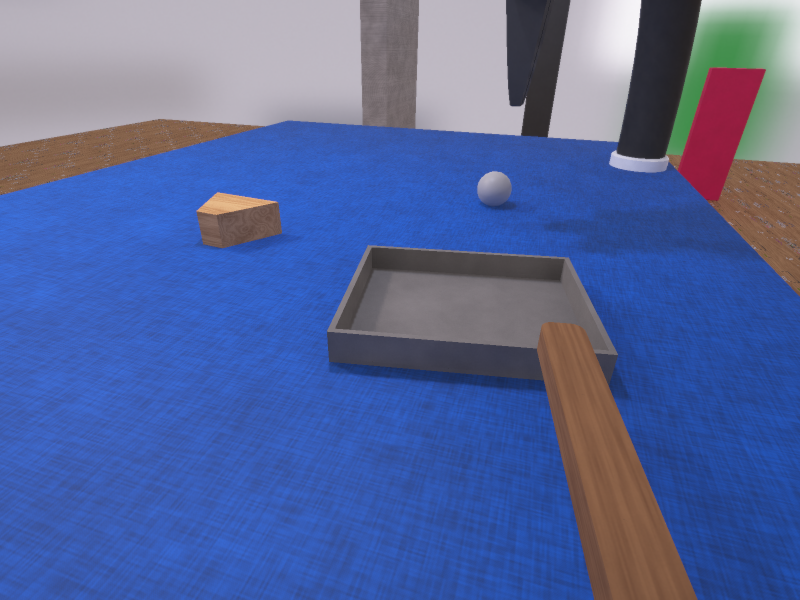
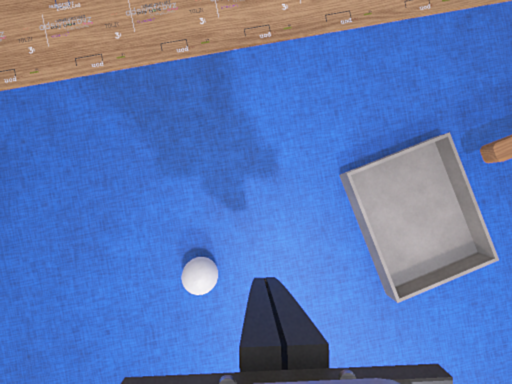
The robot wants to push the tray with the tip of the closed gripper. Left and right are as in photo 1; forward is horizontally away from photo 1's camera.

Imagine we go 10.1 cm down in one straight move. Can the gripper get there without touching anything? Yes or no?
Yes
